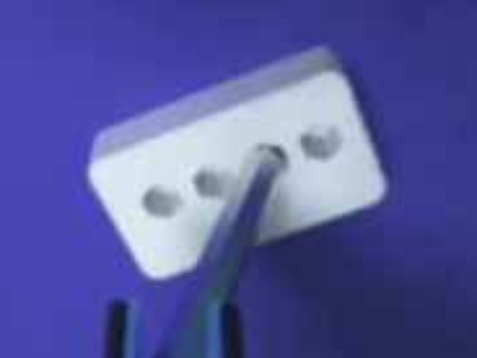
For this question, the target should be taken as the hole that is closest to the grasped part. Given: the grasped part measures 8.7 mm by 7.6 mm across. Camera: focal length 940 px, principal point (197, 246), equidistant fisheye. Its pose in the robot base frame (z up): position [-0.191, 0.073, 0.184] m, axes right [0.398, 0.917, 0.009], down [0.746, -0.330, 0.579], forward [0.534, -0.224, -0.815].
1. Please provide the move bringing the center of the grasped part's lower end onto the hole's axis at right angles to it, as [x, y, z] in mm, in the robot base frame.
[1.1, 0.0, 0.0]
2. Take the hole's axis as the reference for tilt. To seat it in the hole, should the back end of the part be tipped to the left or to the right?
right
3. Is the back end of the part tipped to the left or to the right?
left
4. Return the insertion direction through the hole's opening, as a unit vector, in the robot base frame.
[0.00, 0.00, -1.00]
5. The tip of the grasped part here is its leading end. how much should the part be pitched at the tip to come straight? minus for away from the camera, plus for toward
-5°
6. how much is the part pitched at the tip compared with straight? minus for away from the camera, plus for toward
+5°
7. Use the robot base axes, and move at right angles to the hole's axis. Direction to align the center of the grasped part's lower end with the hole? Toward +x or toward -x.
+x
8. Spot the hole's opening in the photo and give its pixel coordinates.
(267, 163)
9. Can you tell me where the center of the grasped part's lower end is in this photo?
(266, 162)
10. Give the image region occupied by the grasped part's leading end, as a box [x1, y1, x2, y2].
[250, 148, 281, 175]
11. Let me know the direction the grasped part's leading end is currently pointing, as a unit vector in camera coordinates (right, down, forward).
[0.31, -0.66, 0.68]
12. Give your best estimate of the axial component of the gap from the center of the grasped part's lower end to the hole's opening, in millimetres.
1
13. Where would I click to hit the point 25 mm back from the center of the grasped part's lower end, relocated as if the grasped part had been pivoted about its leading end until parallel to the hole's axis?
(275, 230)
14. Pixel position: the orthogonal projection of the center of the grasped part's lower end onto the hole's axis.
(267, 166)
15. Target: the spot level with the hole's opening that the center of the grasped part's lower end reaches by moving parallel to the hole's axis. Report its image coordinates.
(265, 158)
